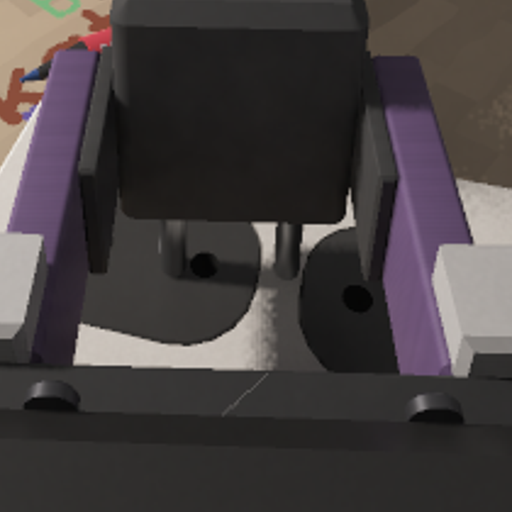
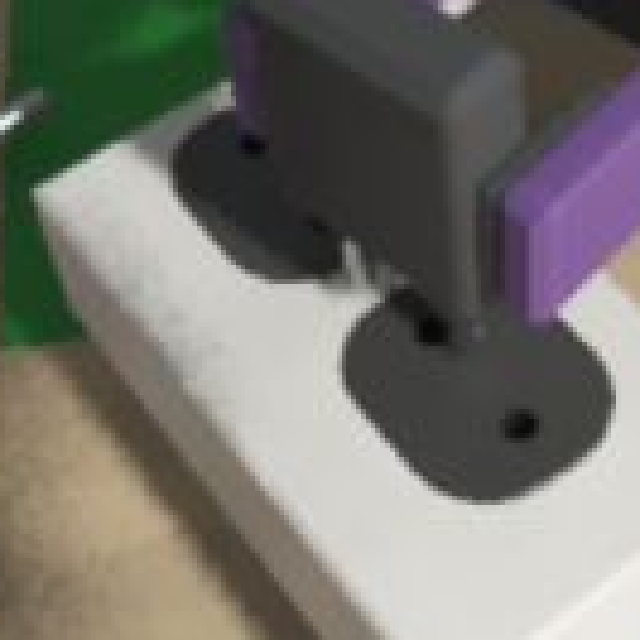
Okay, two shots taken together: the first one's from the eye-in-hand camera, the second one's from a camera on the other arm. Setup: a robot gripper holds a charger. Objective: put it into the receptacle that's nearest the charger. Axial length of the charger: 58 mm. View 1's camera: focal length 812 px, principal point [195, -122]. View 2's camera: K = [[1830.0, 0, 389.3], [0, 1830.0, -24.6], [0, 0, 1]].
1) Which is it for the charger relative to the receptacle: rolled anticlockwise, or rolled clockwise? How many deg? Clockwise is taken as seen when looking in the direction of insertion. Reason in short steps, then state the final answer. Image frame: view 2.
Across its bottom, its midline runs from [402, 320] to [422, 301]
Matched to the receptacle, that would run from [400, 318] to [424, 302]
So it's rolled about 12° anticlockwise
So: Anticlockwise, 12°
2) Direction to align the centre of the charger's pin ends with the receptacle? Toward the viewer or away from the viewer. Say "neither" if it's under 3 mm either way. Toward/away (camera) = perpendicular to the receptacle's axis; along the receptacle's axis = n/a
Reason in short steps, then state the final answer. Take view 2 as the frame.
View 2: bottom at [412, 310], receptacle at [474, 377]
View 1: bottom at [229, 268], receptacle at [151, 252]
Let g be the gap along the axis, d the offset away from view 2's camera, and s the offset to the right in view 2
s ≈ -7.4 mm
In view 2 it looks 9.6 mm out along the axis: 0.56 g + 0.83 d + 0.02 s = 9.6
In view 1 it looks -3.1 mm out along the axis: 0.62 g - 0.6 d - 0.51 s = -3.1
Solving: g = 0.2 mm, d = 11.6 mm
So: Toward
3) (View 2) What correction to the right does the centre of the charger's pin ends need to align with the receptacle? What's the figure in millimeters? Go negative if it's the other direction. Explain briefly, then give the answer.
Bottom at [412, 310], receptacle at [474, 377]
Gap along the axis ≈ 0.2 mm
Pushed straight in, it lands at [412, 311]
Its miss has a component of 54.3 px to the left
Scale that way ≈ 7.37 px/mm
Offset = 54.3 / 7.37 = 7.4 mm
So: 7.4
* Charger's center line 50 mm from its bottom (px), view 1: [237, 31]
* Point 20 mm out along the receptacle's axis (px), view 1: [149, 168]
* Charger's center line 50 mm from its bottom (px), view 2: [383, 61]
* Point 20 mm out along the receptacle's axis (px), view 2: [466, 286]
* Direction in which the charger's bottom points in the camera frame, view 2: [0.08, 0.72, 0.69]
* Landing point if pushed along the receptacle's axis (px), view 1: [229, 269]
